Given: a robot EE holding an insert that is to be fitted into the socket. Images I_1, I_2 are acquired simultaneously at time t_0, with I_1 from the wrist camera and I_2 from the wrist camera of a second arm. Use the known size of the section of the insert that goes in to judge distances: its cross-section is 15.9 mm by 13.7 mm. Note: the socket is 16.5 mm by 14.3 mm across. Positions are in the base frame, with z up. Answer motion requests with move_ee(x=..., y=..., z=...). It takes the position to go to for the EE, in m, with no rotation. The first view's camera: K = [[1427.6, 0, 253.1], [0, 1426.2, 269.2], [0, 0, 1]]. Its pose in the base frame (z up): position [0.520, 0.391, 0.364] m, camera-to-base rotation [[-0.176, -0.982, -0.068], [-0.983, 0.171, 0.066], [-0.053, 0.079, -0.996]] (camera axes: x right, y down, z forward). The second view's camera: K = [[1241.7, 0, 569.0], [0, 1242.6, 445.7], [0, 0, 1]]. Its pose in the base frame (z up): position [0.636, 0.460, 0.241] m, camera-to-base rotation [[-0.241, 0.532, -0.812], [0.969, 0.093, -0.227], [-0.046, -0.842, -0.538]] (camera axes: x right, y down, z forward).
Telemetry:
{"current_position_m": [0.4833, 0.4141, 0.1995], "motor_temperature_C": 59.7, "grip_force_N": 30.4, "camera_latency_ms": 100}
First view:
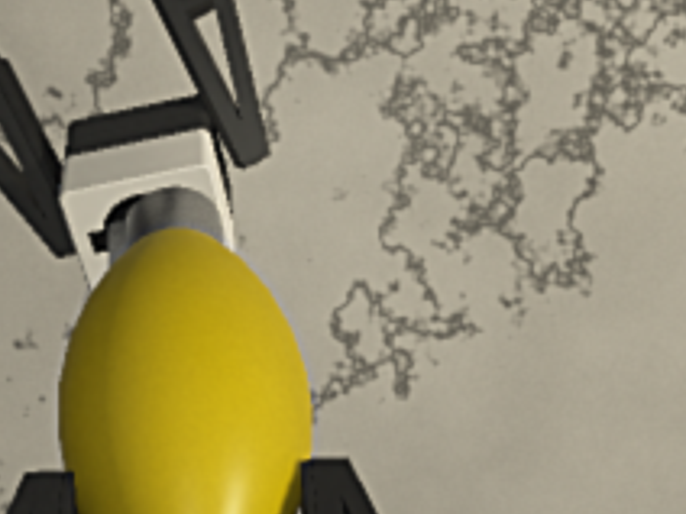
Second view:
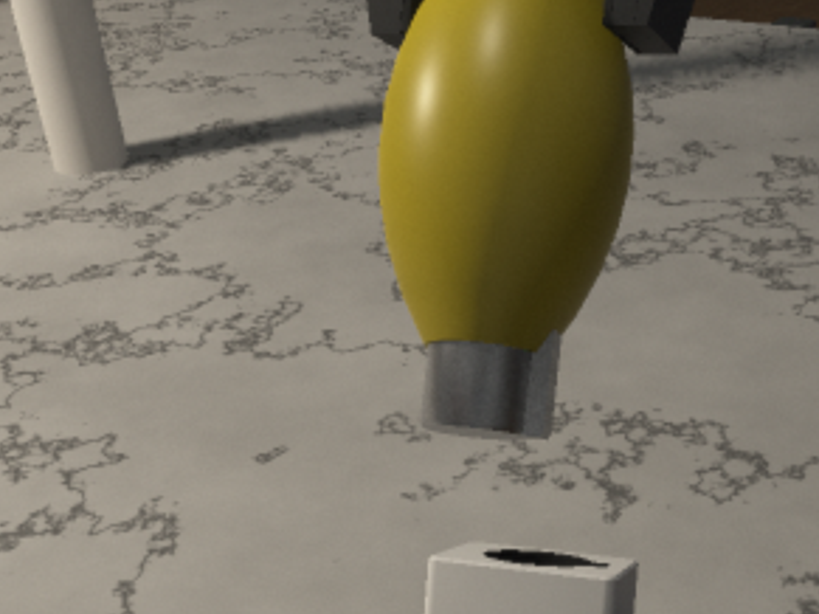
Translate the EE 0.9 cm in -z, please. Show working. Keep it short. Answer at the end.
Now at [0.4833, 0.4141, 0.1995]
Move by [0.0000, 0.0000, -0.0090]
x: 0.4833 + 0.0000 = 0.4833
y: 0.4141 + 0.0000 = 0.4141
z: 0.1995 - 0.0090 = 0.1905
Answer: move_ee(x=0.4833, y=0.4141, z=0.1905)
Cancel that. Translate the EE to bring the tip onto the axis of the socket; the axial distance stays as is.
move_ee(x=0.4738, y=0.4205, z=0.1938)
